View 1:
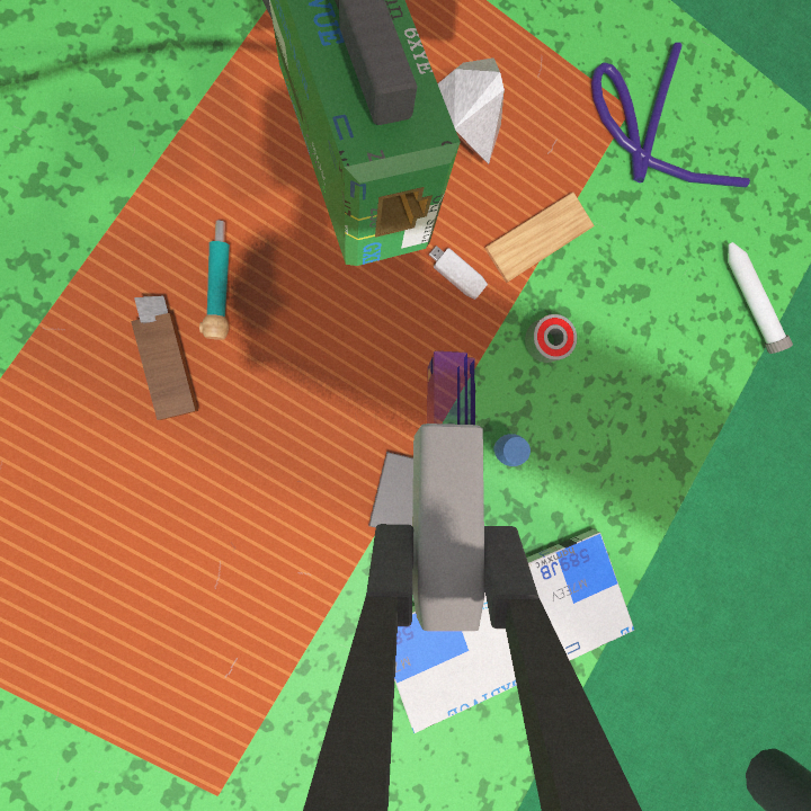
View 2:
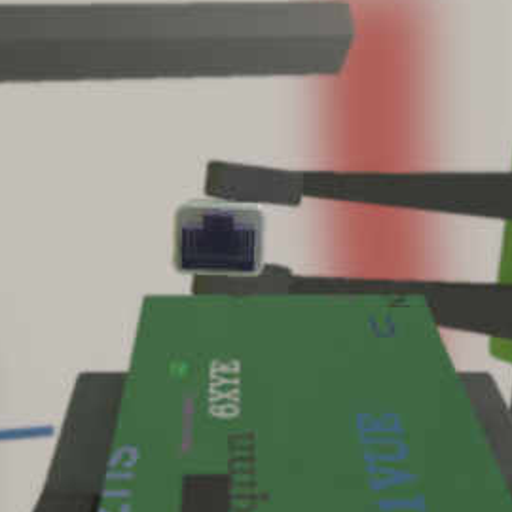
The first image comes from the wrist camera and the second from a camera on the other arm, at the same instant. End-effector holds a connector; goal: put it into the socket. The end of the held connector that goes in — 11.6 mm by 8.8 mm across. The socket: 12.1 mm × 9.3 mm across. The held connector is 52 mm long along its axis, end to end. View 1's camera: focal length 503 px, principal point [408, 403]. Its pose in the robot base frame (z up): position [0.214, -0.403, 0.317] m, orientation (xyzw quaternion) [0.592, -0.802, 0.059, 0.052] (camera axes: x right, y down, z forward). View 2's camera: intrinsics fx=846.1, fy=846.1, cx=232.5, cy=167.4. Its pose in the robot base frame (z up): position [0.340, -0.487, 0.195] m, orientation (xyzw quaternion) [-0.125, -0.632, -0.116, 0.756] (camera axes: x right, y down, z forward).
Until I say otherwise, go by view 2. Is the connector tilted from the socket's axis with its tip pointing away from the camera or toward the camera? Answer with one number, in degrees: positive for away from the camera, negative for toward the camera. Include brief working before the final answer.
Tip at [217, 249]
50 mm back along its center line: [221, 226]
If it were straight, that would be at [221, 149]
The difference has a component of 72.0 px away from the camera
At about 4.33 px/mm, that's 72.0 / 4.33 = 16.6 mm
Its back end leans asin(16.6 / 50) = 19° that way, so its tip points toward the camera
=> -19
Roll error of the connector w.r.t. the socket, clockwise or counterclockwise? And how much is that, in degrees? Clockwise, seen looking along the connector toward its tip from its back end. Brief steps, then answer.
Across its tip, its midline runs from [181, 248] to [254, 250]
Matched to the socket, that would run from [181, 249] to [254, 249]
So it's rolled about 2° counterclockwise
=> 2° counterclockwise
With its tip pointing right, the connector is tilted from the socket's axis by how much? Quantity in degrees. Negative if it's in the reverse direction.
1
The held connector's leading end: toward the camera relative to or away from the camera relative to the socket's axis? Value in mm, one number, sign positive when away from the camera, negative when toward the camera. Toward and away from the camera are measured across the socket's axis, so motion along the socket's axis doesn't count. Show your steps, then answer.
View 2: tip at [217, 249], socket at [302, 361]
View 1: tip at [446, 359], socket at [398, 213]
Let g be the gap along the axis, d the offset away from view 2's camera, and s the offset to the right in view 2
s ≈ -11.1 mm
In view 2 it looks 18.7 mm out along the axis: 0.54 g - 0.84 d - 0.08 s = 18.7
In view 1 it looks 30.3 mm out along the axis: 0.87 g - 0.16 d - 0.46 s = 30.3
Solving: g = 28.4 mm, d = -2.9 mm
=> -2.9
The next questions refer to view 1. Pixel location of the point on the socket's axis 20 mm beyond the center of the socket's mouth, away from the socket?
[431, 305]
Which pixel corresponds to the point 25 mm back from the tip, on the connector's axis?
[446, 479]
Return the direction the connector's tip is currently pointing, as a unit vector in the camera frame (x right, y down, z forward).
[0.02, -0.98, 0.20]
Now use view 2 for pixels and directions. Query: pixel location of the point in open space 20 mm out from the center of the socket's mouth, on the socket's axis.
[291, 287]
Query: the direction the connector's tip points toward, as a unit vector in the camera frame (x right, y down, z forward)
[0.00, 0.00, -1.00]
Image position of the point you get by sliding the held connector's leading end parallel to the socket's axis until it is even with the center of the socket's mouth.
[214, 344]
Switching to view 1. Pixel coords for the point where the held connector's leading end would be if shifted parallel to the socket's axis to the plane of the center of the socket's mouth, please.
[404, 240]
